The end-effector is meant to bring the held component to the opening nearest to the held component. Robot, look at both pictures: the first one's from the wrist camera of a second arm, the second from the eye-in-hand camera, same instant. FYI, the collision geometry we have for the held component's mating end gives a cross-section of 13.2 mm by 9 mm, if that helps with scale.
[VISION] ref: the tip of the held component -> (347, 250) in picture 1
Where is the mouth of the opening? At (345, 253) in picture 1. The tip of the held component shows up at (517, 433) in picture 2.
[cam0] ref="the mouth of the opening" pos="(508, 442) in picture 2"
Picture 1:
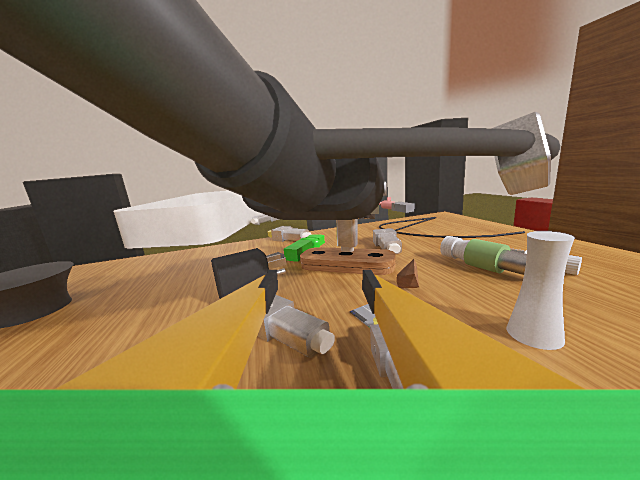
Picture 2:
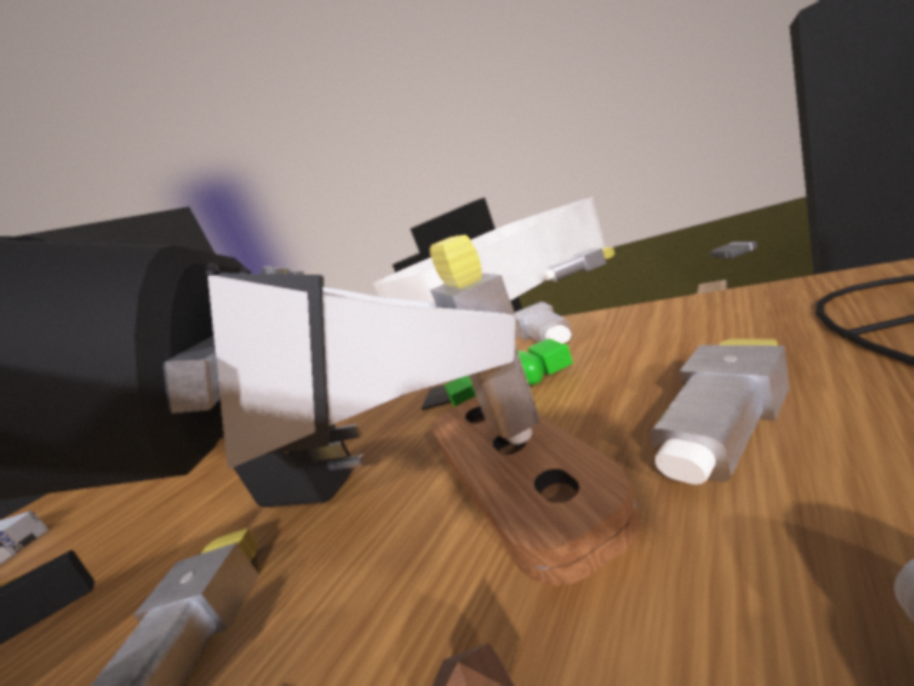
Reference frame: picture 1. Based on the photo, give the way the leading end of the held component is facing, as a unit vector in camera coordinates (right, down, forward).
[0.05, 0.95, 0.29]
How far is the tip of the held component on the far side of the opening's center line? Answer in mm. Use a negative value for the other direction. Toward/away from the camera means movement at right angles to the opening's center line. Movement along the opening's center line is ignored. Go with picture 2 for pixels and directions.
0.4
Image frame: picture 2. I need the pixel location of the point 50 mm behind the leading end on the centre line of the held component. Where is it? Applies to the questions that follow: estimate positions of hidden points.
(471, 305)
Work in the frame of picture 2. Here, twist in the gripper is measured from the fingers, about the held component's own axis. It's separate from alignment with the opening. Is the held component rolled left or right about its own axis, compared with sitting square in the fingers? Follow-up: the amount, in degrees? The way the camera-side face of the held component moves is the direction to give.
left, 0.5°
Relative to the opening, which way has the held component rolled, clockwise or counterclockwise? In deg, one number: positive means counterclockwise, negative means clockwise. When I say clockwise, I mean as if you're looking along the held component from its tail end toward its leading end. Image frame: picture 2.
-0.6
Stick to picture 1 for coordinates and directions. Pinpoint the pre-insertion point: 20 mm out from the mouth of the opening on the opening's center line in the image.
(344, 234)
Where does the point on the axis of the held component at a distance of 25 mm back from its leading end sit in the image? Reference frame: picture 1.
(347, 226)
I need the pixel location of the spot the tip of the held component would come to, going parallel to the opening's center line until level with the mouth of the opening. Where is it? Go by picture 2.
(518, 438)
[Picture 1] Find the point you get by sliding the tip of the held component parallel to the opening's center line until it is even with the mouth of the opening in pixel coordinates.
(347, 252)
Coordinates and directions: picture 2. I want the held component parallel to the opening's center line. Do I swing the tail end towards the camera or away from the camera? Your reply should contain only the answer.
away
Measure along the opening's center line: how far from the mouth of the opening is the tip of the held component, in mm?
2.0 mm
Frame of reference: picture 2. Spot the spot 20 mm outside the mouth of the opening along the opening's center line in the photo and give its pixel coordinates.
(490, 395)
